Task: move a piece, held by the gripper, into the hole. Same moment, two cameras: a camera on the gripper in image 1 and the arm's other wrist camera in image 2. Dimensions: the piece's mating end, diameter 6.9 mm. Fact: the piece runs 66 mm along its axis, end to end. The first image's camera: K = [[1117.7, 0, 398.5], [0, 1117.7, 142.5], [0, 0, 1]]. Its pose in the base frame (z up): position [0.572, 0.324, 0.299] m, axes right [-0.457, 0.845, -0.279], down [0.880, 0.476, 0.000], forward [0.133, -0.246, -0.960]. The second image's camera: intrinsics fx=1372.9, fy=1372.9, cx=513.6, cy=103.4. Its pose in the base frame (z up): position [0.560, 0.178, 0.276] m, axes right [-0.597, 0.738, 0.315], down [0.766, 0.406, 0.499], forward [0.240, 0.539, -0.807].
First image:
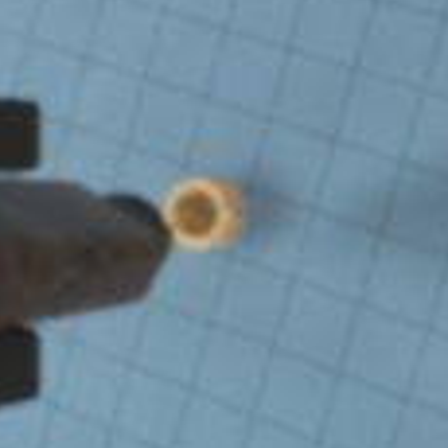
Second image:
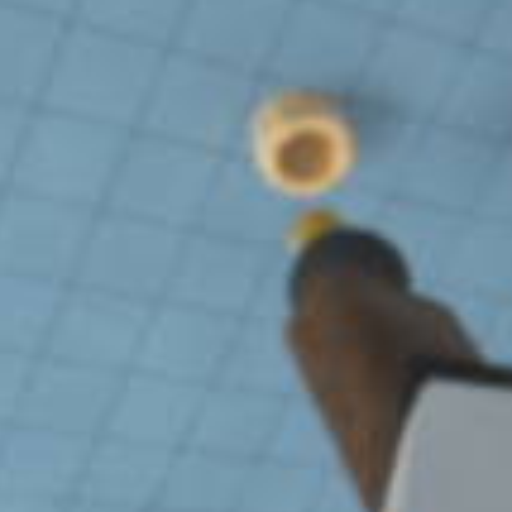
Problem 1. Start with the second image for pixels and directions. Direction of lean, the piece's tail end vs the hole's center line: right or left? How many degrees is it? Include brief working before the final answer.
Tip at (316, 230)
20 mm back along its center line: (370, 325)
If it were straight, that would be at (353, 335)
The difference has a component of 20.1 px right
At about 9.28 px/mm, that's 20.1 / 9.28 = 2.2 mm
Its tail end leans asin(2.2 / 20) = 6° that way, so its tip points left
Final answer: 6° right

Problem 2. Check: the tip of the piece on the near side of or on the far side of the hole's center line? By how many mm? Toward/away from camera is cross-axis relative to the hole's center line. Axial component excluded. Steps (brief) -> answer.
The second image: tip at (316, 230), hole at (308, 157)
The first image: tip at (156, 238), hole at (195, 214)
Let g be the gap along the axis, d the offset away from the second image's camera, and s the offset to the right in the second image
s ≈ -2.1 mm
In the second image it looks 8.6 mm out along the axis: 0.56 g + 0.83 d + 0.01 s = 8.6
In the first image it looks 2.9 mm across the axis (down is positive): 0.97 d - 0.24 s = 2.9
Solving: g = 11.7 mm, d = 2.5 mm
Final answer: 2.5 mm to the far side

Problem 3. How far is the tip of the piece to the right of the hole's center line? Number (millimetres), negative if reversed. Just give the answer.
-2.1
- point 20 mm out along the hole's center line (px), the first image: (134, 222)
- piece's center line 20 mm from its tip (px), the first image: (98, 242)
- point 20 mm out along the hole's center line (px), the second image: (342, 249)
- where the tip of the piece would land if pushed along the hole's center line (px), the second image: (298, 178)
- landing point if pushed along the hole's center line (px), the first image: (190, 232)
